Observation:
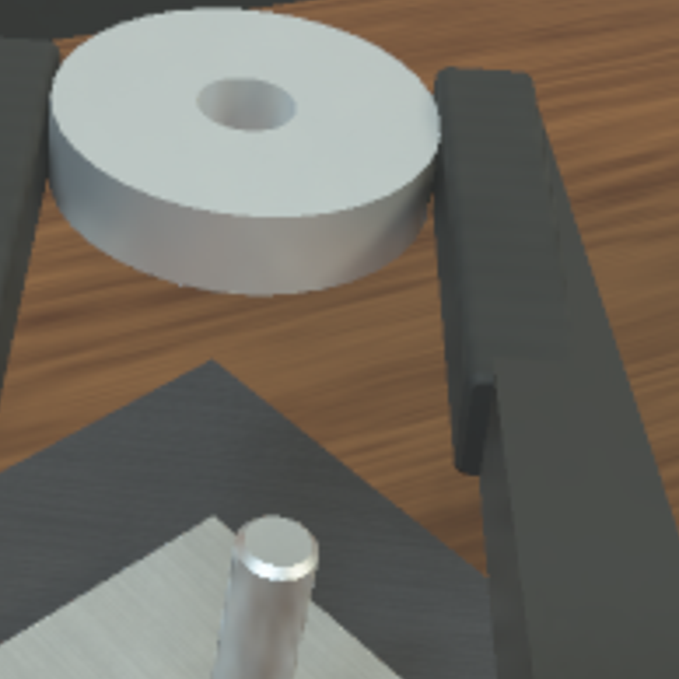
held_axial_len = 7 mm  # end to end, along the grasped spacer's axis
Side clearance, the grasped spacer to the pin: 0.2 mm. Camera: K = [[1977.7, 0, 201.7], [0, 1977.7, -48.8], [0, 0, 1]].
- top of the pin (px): (278, 541)
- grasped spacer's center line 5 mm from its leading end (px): (243, 128)
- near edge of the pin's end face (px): (274, 566)
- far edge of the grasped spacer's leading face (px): (258, 84)
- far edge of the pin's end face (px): (281, 517)
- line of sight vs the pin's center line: 45°
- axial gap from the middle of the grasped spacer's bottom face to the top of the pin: 36.6 mm
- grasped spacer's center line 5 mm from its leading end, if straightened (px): (246, 130)
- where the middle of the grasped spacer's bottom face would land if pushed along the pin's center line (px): (188, 505)
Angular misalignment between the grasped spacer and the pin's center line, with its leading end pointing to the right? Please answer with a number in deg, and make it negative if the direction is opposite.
2
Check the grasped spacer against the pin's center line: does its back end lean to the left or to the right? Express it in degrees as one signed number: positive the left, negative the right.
2
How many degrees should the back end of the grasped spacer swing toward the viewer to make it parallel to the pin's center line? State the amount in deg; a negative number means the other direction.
1
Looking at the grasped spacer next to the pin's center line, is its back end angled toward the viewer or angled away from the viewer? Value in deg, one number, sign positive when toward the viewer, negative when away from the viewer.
-1
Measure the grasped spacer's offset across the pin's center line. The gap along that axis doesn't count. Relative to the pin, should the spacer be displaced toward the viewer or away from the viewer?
Toward the viewer
